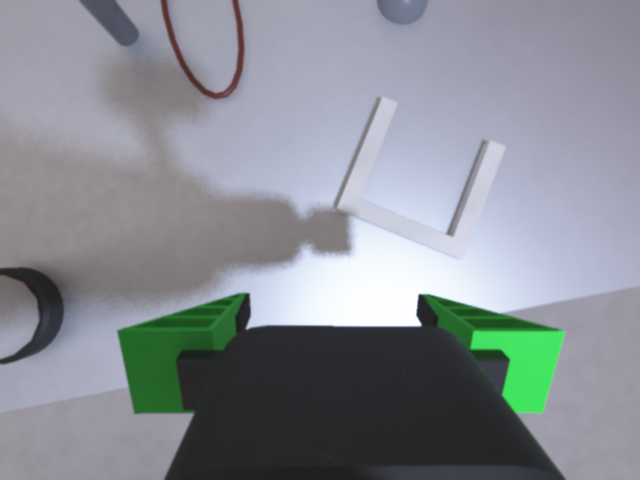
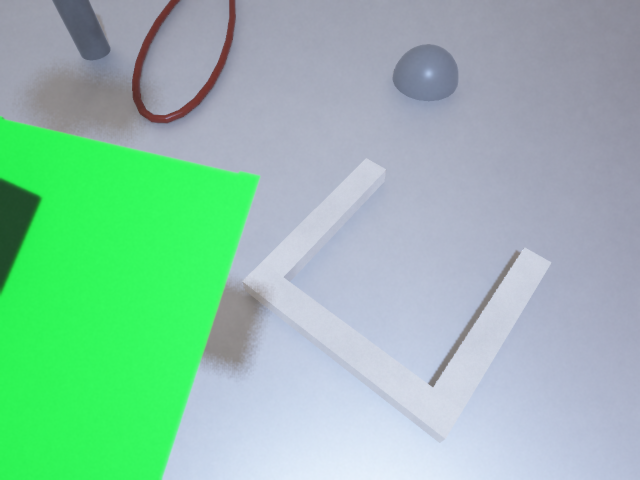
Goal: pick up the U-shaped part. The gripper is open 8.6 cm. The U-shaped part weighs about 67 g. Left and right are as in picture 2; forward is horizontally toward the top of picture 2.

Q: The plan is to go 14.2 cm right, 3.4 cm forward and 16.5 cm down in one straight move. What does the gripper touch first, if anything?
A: The U-shaped part
